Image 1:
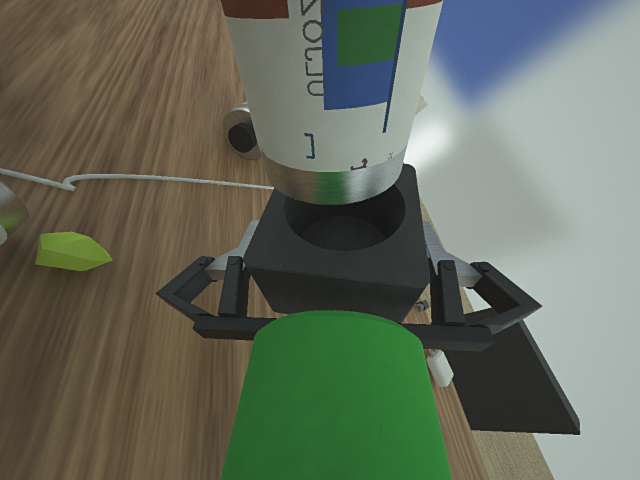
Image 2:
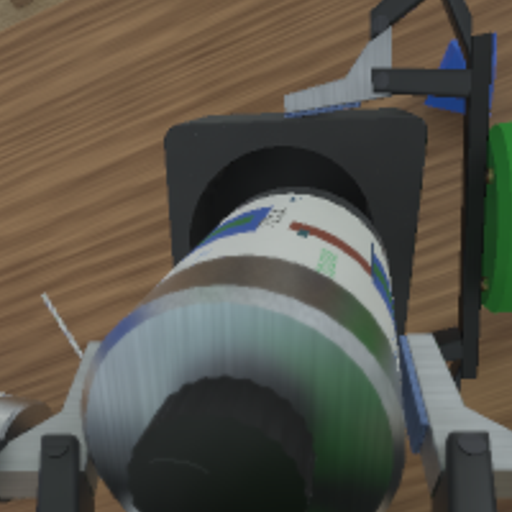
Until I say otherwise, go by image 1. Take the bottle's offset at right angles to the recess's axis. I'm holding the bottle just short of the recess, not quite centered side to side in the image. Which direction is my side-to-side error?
Leftward.

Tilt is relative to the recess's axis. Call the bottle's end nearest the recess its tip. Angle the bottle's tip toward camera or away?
away

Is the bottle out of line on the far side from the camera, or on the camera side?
On the camera side, 6 mm.
